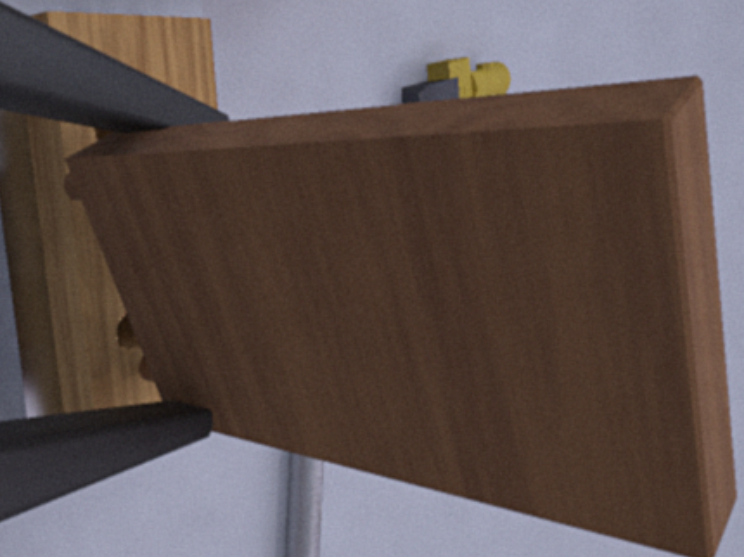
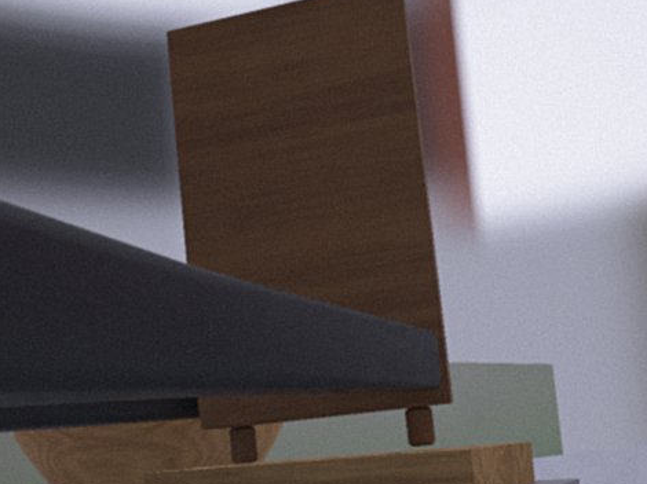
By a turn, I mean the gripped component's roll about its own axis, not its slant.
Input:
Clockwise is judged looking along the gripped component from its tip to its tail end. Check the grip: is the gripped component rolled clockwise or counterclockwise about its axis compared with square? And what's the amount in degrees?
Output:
Clockwise, 30.6°
